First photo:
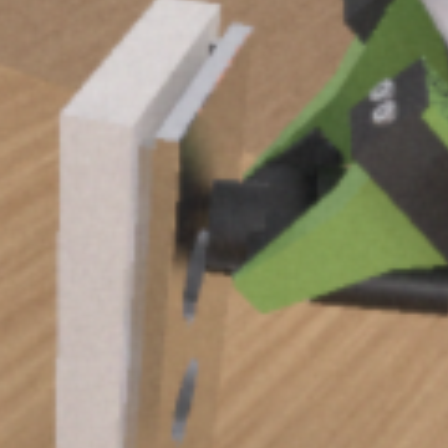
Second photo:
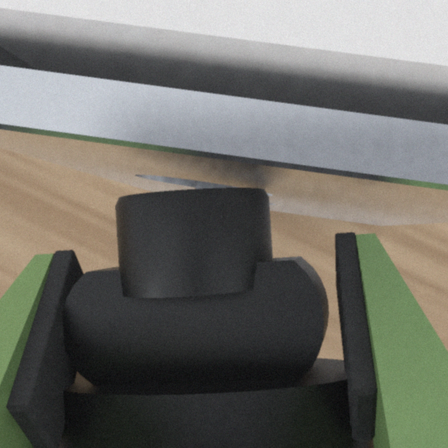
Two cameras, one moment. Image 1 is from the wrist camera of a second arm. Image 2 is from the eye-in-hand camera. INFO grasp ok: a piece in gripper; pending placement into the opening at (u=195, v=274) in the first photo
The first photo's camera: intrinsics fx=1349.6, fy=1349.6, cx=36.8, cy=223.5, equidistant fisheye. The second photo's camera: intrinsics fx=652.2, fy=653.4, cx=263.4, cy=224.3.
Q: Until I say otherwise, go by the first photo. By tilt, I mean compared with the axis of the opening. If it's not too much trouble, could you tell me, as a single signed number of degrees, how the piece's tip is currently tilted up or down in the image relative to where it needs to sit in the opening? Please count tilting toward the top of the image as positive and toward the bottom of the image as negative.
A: -6°
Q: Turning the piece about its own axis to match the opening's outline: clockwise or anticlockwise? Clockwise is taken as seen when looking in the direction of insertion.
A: clockwise
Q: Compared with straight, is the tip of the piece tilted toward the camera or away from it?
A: The tip is tilted 10° toward the camera.
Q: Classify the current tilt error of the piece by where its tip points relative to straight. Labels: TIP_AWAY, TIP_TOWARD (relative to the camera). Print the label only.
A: TIP_TOWARD
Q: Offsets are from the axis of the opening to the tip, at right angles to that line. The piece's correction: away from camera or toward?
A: Away from the camera.
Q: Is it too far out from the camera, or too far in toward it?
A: Too far in toward the camera, 7 mm.
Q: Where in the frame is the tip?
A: [209, 221]
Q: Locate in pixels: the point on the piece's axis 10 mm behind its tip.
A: [257, 226]
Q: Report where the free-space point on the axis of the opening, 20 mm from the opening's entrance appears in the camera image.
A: [286, 294]
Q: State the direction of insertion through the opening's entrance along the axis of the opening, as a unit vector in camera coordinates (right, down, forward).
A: [-0.93, -0.20, 0.31]
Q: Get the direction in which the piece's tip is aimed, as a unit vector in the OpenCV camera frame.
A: [-0.98, -0.10, 0.15]
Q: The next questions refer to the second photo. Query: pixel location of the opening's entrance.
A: [204, 185]
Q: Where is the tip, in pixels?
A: [192, 194]
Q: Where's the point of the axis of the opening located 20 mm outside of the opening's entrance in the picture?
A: [184, 326]
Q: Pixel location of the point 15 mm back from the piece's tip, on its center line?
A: [200, 319]
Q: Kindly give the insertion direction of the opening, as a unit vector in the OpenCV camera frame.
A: [0.14, -0.99, 0.00]
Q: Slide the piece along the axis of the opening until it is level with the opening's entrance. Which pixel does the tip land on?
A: [194, 178]
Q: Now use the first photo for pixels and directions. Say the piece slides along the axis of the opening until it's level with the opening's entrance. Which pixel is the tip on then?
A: [200, 219]
